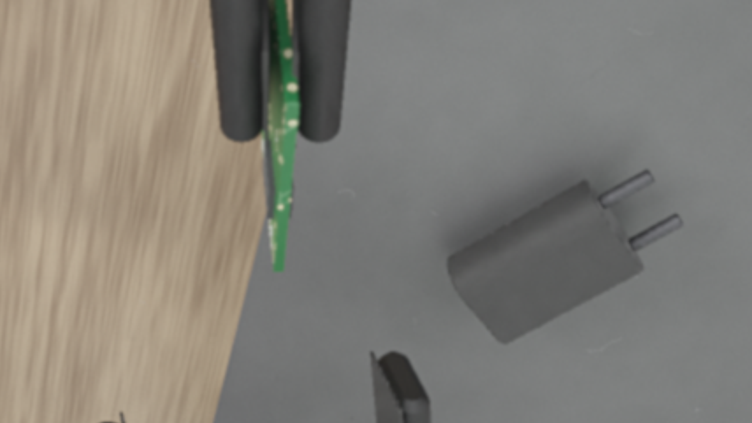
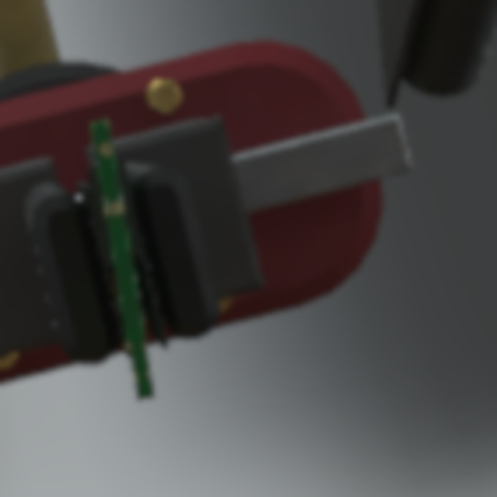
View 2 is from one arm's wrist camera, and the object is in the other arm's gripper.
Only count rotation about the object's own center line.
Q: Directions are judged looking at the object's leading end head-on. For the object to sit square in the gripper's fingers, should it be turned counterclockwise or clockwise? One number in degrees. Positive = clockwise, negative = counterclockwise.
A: -5
